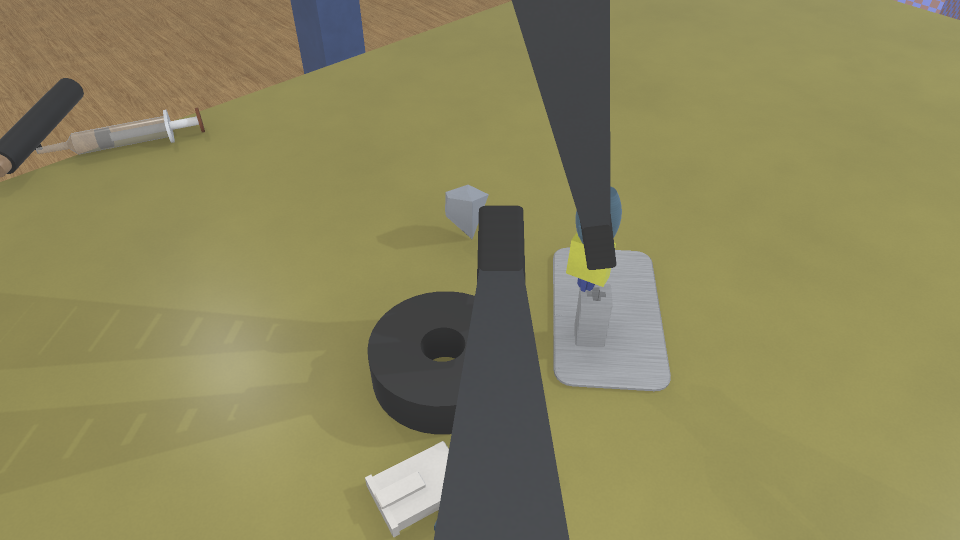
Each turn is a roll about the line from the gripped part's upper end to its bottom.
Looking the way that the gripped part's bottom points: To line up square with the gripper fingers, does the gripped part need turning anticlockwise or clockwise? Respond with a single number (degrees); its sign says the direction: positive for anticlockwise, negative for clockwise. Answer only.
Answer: 24
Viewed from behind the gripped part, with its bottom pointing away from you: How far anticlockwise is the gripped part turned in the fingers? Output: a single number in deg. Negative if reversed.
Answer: -24
